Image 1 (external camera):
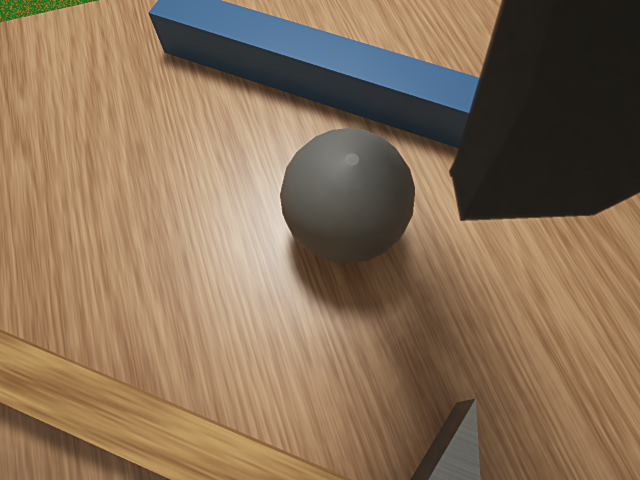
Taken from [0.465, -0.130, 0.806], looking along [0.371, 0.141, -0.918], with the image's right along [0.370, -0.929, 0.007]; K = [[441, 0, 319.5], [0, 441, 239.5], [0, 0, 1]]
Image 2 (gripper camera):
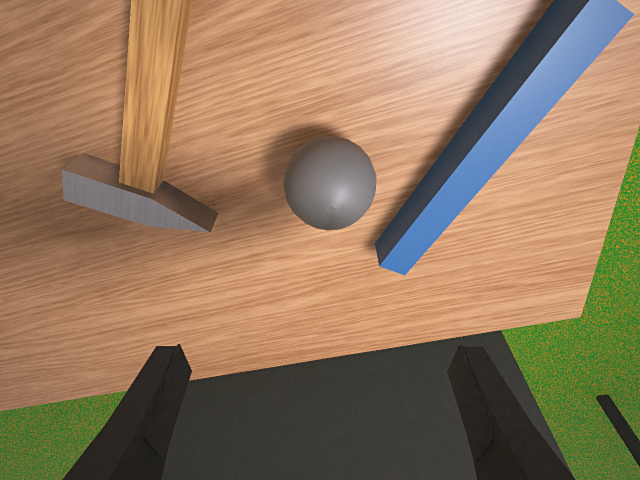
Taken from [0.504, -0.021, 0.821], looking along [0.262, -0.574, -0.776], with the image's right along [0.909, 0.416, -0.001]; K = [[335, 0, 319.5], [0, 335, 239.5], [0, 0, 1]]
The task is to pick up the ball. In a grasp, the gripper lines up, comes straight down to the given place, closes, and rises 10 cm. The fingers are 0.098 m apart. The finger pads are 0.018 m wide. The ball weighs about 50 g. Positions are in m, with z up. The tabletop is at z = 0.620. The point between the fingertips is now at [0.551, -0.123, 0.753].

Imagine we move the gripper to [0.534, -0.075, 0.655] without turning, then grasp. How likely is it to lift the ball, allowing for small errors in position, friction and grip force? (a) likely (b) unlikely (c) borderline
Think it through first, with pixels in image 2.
Open fingertips: [231, 124] and [426, 125]
Their height above the table: 0.035 m
Way in: clear.
Between the pads: nothing. They close 0.003 m to the side of it.
Answer: b

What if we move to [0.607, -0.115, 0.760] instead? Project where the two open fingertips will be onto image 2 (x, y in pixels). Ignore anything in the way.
[335, 396] and [591, 397]

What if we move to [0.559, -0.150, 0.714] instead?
[217, 318] and [408, 318]

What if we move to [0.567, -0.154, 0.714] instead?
[230, 327] and [417, 328]

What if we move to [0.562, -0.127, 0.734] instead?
[224, 328] and [453, 328]

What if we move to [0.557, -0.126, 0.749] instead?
[205, 356] and [458, 357]

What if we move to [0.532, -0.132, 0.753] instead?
[130, 358] and [395, 358]

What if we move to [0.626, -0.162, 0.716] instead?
[325, 364] and [494, 364]

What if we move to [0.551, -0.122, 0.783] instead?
[155, 447] and [485, 448]
